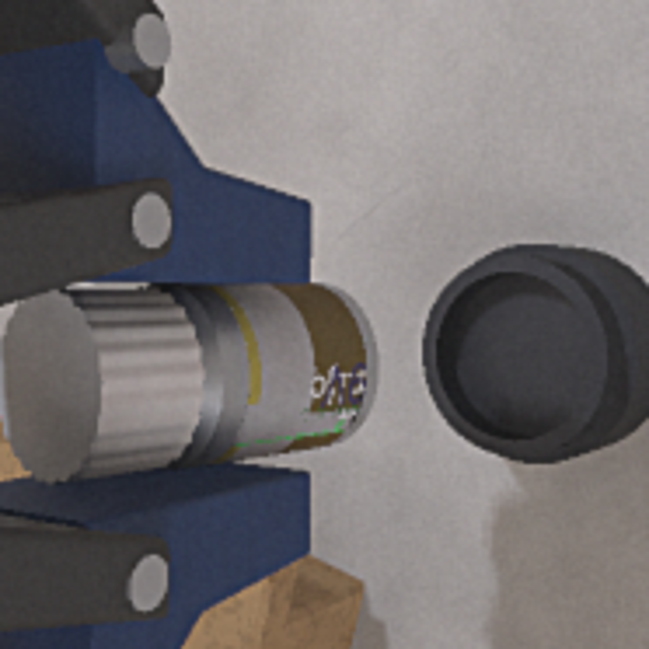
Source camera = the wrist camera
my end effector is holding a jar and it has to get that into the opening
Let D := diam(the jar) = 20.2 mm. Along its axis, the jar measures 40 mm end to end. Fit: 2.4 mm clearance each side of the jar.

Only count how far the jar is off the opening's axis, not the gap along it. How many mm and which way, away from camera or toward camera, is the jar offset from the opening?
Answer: 8.3 mm away from the camera.
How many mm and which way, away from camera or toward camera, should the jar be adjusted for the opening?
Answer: 8.3 mm toward the camera.
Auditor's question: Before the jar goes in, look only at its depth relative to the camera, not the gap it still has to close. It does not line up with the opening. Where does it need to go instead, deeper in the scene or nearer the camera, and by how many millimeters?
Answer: Nearer the camera, 8.3 mm
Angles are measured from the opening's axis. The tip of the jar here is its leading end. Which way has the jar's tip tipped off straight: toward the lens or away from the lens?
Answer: Toward the lens, by 10°.
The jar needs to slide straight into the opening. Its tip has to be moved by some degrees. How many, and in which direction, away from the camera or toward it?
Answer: 10 degrees, away from the camera.
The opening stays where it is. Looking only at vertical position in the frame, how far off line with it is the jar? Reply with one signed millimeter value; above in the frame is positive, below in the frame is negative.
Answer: +1.6 mm
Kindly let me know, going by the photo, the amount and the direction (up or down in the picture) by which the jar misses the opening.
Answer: Up, 1.6 mm
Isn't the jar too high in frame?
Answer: Yes
